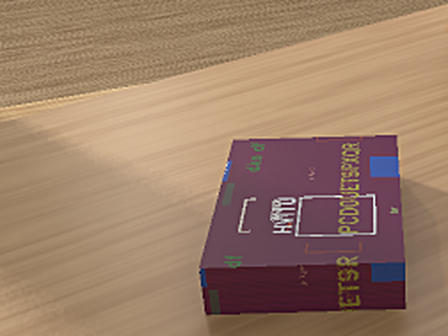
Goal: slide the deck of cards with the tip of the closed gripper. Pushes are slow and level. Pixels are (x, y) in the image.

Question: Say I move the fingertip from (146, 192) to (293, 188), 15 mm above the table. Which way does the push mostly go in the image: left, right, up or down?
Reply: right

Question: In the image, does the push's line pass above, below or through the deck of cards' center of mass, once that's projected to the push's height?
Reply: Above it

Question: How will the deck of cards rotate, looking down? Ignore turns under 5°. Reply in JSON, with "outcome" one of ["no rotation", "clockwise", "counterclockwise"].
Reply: {"outcome": "clockwise"}
